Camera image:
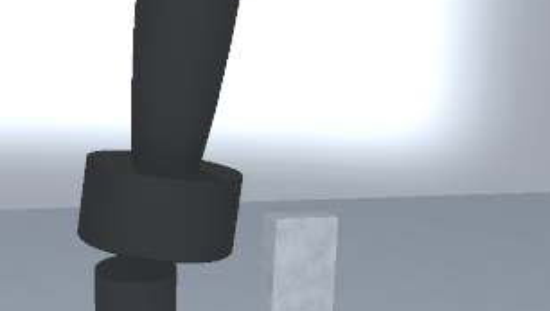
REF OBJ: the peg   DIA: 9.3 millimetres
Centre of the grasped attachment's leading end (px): (155, 243)
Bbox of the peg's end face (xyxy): [94, 253, 176, 282]
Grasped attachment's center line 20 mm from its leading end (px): (178, 67)
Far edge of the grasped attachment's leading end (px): (153, 227)
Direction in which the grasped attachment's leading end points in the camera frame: [-0.15, 0.98, 0.15]
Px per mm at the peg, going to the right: 8.9
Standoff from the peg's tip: 3.1 mm
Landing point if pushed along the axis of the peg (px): (155, 269)
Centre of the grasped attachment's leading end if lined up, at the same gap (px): (135, 241)
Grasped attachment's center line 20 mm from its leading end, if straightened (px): (156, 68)
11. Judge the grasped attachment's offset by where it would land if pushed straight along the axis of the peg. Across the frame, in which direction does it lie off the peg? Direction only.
right
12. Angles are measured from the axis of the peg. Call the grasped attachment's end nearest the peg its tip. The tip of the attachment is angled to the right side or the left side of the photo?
It is angled to the left side.
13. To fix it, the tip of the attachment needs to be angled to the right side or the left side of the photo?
It needs to be angled to the right side.
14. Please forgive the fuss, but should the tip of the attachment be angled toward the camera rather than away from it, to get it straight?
No
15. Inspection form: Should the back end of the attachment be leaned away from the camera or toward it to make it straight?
The back end should be leaned 6.2° toward the camera.
